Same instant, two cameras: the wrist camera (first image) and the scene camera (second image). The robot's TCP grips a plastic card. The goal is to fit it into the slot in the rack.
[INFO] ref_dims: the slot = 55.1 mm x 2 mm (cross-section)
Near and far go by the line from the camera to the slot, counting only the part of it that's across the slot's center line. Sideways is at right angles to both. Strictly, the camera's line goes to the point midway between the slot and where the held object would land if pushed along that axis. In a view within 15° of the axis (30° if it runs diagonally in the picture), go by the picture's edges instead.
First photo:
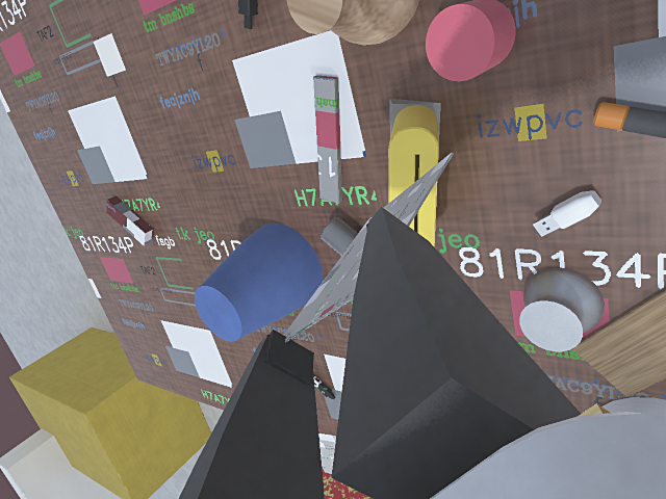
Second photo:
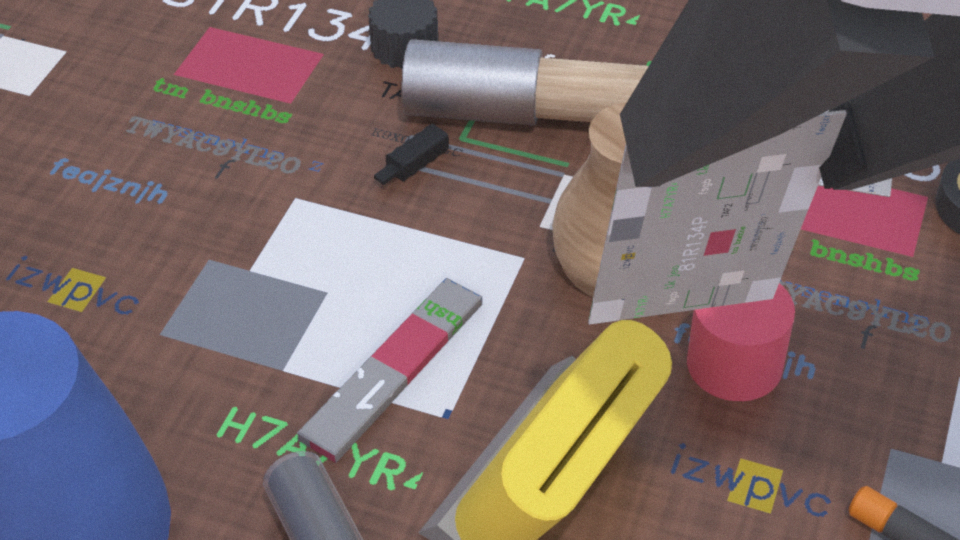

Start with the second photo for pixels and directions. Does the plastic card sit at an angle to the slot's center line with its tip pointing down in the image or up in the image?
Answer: down
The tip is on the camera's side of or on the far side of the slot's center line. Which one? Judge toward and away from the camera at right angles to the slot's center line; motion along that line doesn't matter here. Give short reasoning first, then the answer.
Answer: The second photo: tip at (681, 310), slot at (591, 425)
The first photo: tip at (407, 189), slot at (416, 205)
Let g be the gap along the axis, d the offset away from the second photo's camera, and s the offset downward in the second photo
s ≈ -6.6 mm
In the second photo it looks 40.6 mm out along the axis: 0.53 g + 0.85 d + 0.01 s = 40.6
In the first photo it looks -6.8 mm out along the axis: 0.42 g - 0.9 d + 0.09 s = -6.8
Solving: g = 37.6 mm, d = 24.4 mm
So: far side
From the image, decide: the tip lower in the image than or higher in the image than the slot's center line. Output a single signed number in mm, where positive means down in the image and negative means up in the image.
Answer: -6.6
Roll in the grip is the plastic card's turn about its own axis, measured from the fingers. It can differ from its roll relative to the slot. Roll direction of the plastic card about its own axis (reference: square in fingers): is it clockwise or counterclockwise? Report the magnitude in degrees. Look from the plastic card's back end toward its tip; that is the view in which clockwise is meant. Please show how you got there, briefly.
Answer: Across its tip, its midline runs from (593, 322) to (767, 298)
Square in the fingers, that would run from (595, 330) to (764, 290)
So it's rolled about 6° clockwise
So: clockwise, 6°
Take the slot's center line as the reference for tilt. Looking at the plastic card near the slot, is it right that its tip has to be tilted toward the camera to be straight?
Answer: Yes
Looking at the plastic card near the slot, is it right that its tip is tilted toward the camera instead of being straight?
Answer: No
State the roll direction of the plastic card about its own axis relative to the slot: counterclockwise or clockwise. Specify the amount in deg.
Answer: clockwise, 44°
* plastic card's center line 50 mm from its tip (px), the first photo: (362, 255)
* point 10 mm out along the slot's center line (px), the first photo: (415, 214)
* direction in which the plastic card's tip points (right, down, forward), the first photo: [0.43, -0.56, 0.71]
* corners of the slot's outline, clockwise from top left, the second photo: (635, 362), (640, 366), (545, 492), (540, 487)
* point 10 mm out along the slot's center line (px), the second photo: (605, 412)
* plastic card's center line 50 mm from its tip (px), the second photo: (711, 210)
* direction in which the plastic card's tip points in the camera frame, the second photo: [-0.05, 0.54, 0.84]
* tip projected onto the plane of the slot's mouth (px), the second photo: (626, 362)
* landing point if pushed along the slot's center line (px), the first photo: (411, 159)
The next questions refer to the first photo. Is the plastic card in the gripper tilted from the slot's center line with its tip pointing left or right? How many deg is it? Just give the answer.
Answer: right, 16°
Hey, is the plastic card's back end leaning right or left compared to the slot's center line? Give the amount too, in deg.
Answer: left, 16°
